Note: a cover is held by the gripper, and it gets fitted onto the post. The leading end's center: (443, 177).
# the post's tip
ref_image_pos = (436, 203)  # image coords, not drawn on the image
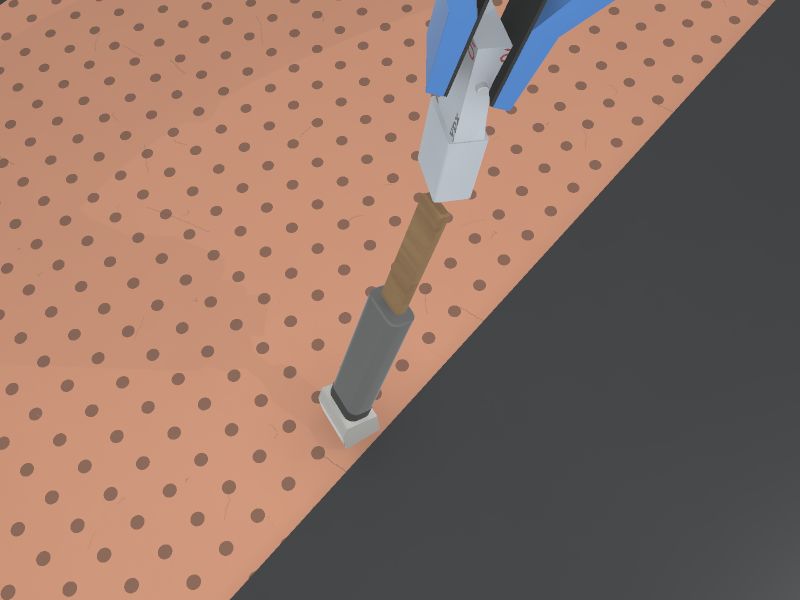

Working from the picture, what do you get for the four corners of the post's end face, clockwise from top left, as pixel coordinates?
(423, 192), (432, 190), (450, 213), (440, 216)

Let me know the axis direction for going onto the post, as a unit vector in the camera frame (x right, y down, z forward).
[-0.26, 0.59, 0.76]

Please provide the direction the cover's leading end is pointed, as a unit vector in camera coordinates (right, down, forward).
[-0.13, 0.53, 0.83]

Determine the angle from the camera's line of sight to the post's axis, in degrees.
47°

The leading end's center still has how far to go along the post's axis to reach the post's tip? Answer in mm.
9.2 mm

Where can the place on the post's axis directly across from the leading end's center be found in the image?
(446, 181)

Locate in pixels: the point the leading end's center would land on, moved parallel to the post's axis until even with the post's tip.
(434, 199)

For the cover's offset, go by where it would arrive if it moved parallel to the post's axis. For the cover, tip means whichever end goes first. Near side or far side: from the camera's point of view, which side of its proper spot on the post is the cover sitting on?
Far side

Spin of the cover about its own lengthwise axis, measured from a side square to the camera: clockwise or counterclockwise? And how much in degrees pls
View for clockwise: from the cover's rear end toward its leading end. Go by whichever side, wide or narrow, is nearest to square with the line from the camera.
Counterclockwise, 28°

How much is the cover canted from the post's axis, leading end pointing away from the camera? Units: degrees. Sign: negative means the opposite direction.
7

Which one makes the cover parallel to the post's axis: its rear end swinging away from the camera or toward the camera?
Away

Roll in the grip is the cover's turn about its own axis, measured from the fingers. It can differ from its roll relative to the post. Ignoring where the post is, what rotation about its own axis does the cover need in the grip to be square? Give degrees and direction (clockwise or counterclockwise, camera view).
16° clockwise

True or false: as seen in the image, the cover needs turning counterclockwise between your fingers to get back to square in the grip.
False

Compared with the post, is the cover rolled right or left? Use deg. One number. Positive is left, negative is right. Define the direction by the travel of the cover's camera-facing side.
17

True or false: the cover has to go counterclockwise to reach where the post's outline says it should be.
True.

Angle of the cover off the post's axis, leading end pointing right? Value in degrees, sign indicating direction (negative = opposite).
6

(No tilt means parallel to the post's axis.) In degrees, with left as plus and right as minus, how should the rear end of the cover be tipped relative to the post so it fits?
-6°
